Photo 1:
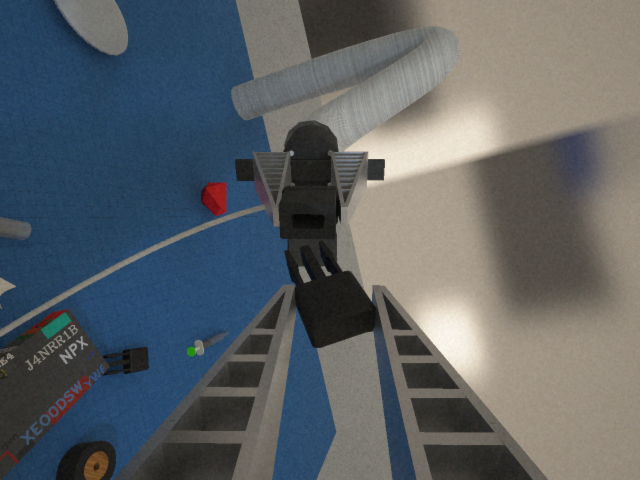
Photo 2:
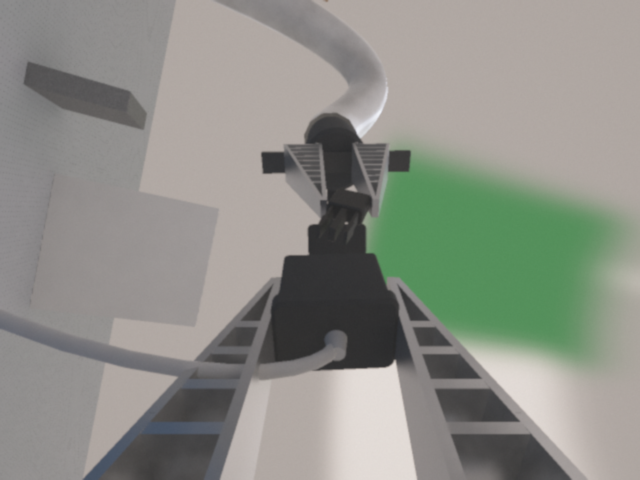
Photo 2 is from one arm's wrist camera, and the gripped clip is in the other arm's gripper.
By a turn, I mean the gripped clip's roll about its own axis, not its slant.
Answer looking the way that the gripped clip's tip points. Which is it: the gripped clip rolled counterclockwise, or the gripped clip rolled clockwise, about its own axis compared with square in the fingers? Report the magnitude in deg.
counterclockwise, 6°
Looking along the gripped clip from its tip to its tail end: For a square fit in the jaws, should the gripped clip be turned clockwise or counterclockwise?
counterclockwise
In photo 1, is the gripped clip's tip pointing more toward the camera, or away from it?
away
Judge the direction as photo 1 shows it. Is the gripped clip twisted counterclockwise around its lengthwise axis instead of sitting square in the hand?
yes
